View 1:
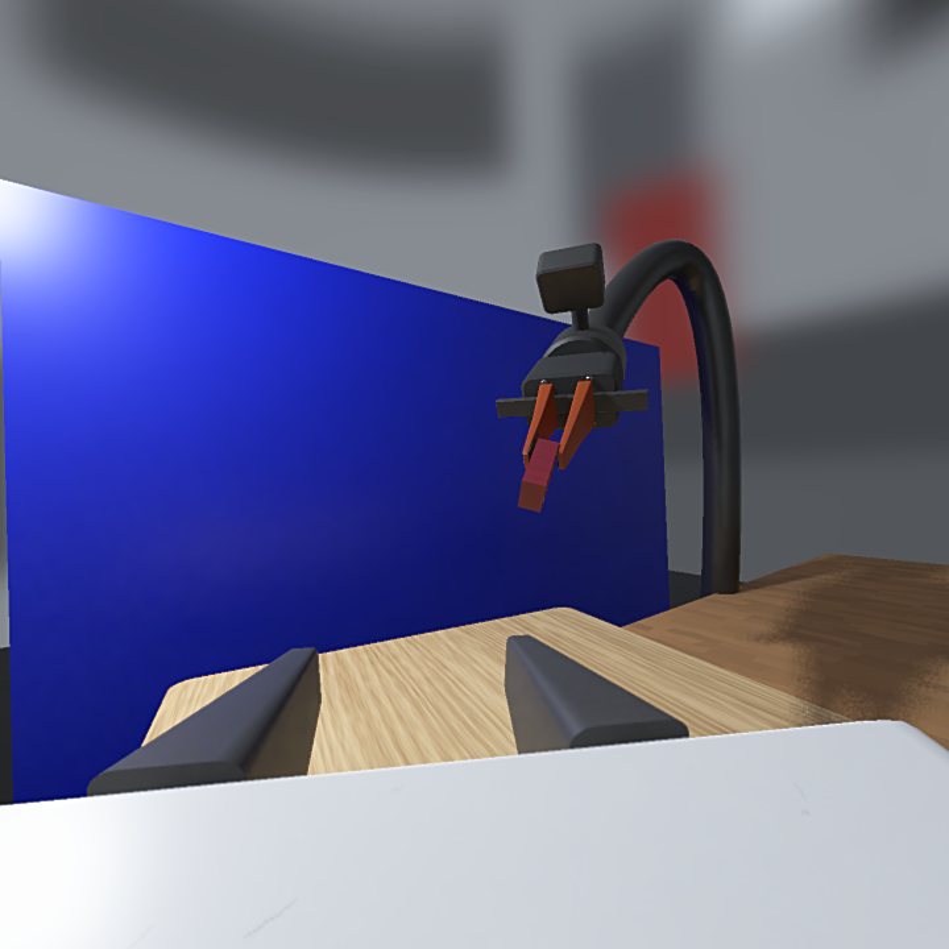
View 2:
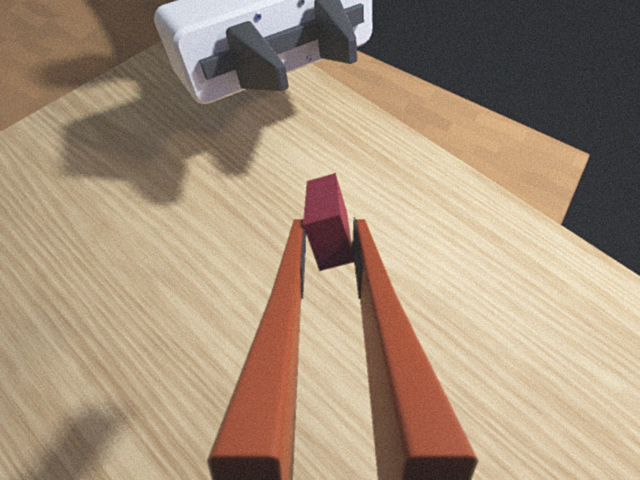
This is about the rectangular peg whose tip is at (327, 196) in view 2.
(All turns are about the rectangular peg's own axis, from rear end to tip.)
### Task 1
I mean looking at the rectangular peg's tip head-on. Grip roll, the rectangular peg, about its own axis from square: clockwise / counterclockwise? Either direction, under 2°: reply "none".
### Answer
clockwise
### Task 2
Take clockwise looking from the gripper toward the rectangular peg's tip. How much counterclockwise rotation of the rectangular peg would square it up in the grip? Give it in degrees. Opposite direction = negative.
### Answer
-17
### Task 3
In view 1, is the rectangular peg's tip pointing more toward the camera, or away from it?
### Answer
toward
